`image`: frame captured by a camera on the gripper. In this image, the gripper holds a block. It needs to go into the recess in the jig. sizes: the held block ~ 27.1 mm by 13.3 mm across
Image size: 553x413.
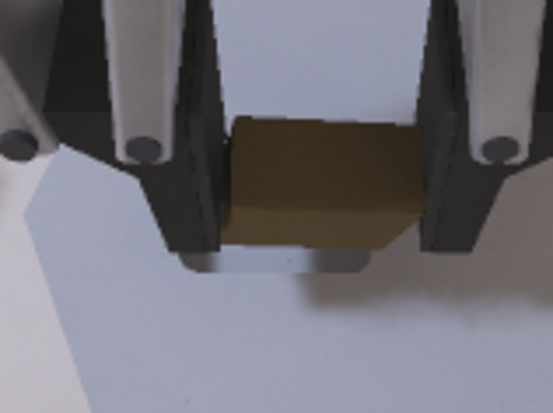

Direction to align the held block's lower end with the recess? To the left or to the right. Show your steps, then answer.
Bottom at (302, 207), recess at (275, 218)
Gap along the axis ≈ 7.4 mm
Pushed straight in, it lands at (303, 217)
Its miss has a component of 27.9 px to the right
Scale that way ≈ 5.91 px/mm
Offset = 27.9 / 5.91 = 4.7 mm
Answer: Left
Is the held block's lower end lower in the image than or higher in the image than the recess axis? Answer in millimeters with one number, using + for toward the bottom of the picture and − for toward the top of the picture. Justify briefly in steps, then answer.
Bottom at (302, 207), recess at (275, 218)
Gap along the axis ≈ 7.4 mm
Pushed straight in, it lands at (303, 217)
Its miss has a component of 0.2 px toward the top of the picture
Scale that way ≈ 5.77 px/mm
Offset = 0.2 / 5.77 = 0.0 mm
Answer: 0.0
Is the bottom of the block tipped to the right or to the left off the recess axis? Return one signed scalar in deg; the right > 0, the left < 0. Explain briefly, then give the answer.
Bottom at (302, 207)
20 mm back along its center line: (323, 176)
If it were straight, that would be at (301, 175)
The difference has a component of 21.4 px to the right
At about 6.98 px/mm, that's 21.4 / 6.98 = 3.1 mm
Its tail end leans asin(3.1 / 20) = 9° that way, so its bottom points to the left
Answer: -9
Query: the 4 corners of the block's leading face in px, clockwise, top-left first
(220, 164), (384, 171), (385, 250), (218, 245)
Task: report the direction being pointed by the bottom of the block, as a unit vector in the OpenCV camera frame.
[-0.15, 0.24, 0.96]
